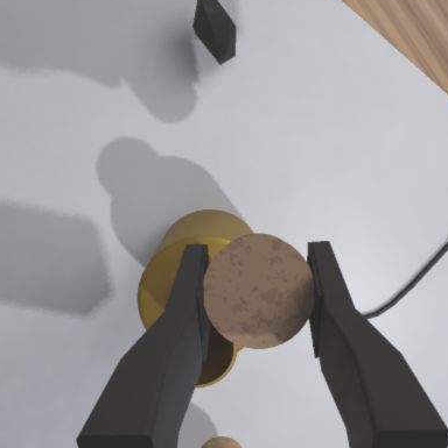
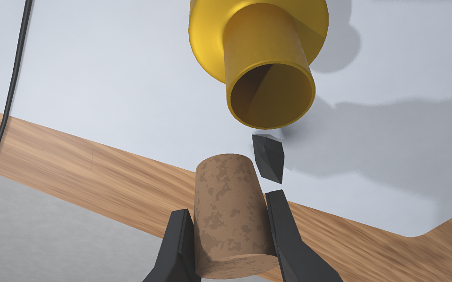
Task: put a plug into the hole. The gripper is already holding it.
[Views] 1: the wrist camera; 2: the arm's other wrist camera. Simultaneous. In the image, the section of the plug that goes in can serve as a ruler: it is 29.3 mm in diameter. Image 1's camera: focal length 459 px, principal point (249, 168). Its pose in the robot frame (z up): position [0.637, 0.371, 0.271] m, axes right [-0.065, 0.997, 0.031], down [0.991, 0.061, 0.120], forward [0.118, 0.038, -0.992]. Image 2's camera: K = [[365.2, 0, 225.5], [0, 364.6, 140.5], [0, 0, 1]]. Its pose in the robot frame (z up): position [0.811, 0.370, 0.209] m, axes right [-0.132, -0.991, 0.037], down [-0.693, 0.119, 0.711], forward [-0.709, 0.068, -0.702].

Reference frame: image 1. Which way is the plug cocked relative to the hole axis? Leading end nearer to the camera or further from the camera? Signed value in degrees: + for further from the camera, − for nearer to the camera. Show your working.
If it were straight, the plug would be seen about 20° from end-on
It's seen about 8° from end-on
Its tail end leans 20 - 8 = 12° nearer to the camera, so its leading end points further from the camera
Answer: +12
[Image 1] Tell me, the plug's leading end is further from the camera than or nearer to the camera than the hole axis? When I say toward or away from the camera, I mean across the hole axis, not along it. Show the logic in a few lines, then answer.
Image 1: leading end at (258, 269), hole at (194, 349)
Image 2: leading end at (224, 168), hole at (271, 98)
Let g be the gap along the axis, d the offset away from image 1's camera, and s the offset to the right in image 1
s ≈ 22.1 mm
In image 1 it looks -29.8 mm out along the axis: 0.48 g + 0.87 d - 0.11 s = -29.8
In image 2 it looks 25.4 mm out along the axis: 0.64 g - 0.77 d - 0.07 s = 25.4
Solving: g = 2.6 mm, d = -32.9 mm
Answer: nearer
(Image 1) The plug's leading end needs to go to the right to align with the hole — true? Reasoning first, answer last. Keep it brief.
Leading end at (258, 269), hole at (194, 349)
Gap along the axis ≈ 2.6 mm
Pushed straight in, it lands at (257, 267)
Its miss has a component of 59.0 px to the right
Scale that way ≈ 2.67 px/mm
Offset = 59.0 / 2.67 = 22.1 mm
Answer: no
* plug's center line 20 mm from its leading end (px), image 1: (258, 278)
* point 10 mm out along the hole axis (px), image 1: (192, 363)
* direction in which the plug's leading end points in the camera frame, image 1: [0.01, 0.08, 1.00]
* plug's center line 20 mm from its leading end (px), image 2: (230, 212)
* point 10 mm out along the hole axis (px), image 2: (274, 116)
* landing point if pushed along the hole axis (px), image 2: (224, 164)
